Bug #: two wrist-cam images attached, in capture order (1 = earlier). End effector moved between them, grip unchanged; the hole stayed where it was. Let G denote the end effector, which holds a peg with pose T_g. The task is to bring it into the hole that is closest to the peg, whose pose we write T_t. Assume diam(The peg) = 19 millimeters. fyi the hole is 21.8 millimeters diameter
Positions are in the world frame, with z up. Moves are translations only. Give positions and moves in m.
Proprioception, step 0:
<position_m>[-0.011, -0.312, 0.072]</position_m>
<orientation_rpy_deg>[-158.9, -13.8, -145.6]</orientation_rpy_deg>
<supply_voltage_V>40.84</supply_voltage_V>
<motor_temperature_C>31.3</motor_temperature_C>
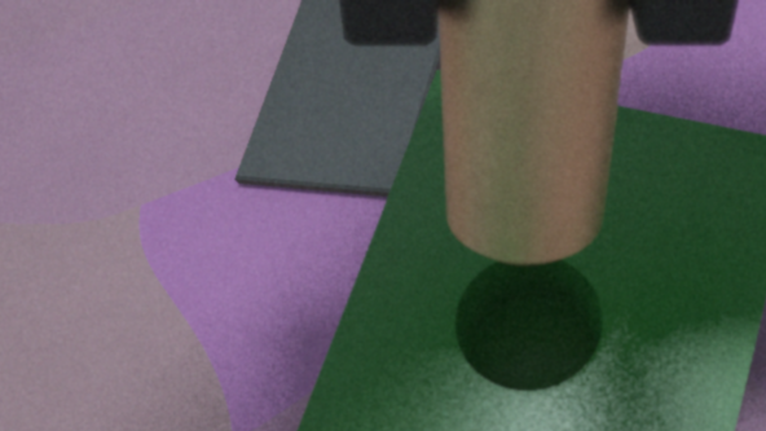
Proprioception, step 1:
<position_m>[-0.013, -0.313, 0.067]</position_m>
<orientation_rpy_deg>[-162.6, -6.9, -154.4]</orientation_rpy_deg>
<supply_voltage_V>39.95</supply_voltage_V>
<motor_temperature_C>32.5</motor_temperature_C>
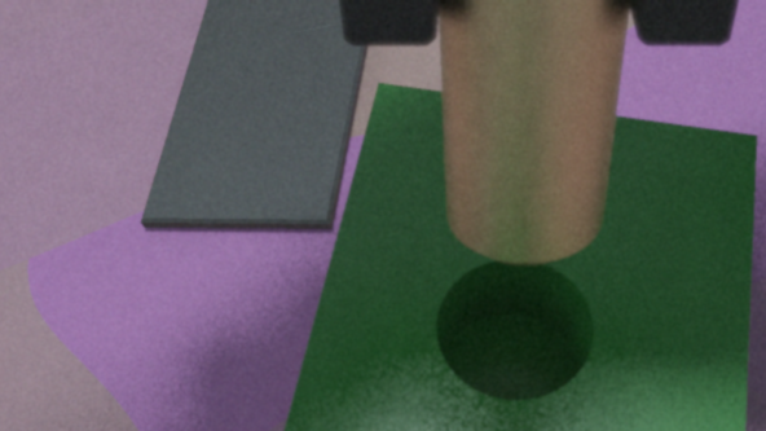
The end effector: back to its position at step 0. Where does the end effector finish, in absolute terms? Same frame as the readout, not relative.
[-0.011, -0.312, 0.072]
